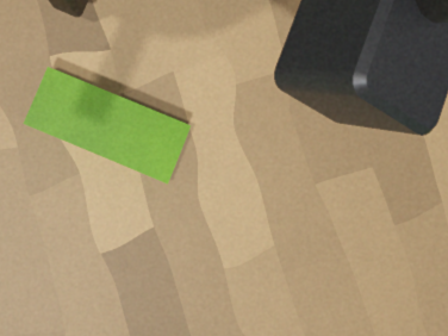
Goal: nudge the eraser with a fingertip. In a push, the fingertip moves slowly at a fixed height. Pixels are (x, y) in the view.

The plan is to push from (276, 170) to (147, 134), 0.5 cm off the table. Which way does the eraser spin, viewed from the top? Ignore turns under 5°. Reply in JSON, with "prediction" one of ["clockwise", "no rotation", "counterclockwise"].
{"prediction": "no rotation"}
